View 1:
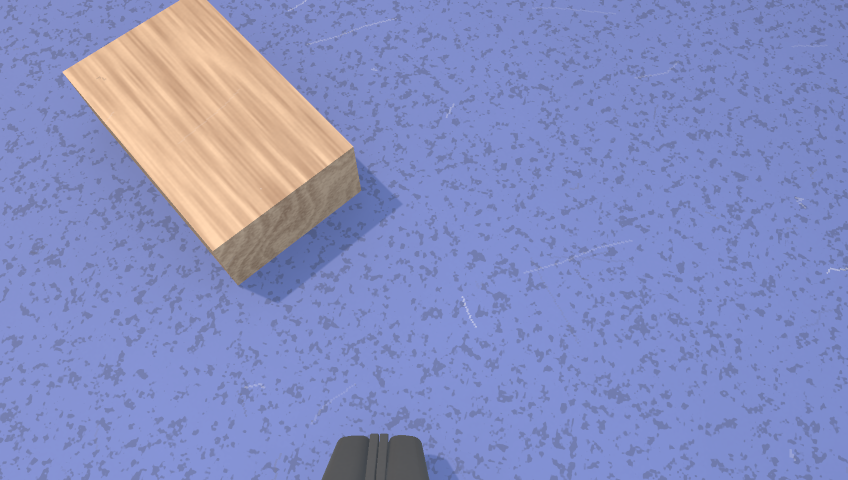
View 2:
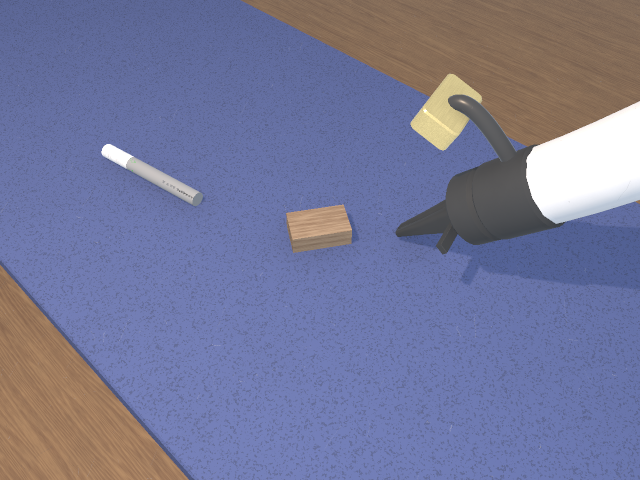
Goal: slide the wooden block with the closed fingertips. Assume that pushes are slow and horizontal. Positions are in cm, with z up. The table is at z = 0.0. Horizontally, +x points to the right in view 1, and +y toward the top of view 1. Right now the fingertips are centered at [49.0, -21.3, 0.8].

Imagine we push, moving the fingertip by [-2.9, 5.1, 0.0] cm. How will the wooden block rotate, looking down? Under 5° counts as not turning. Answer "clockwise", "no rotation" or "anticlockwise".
no rotation
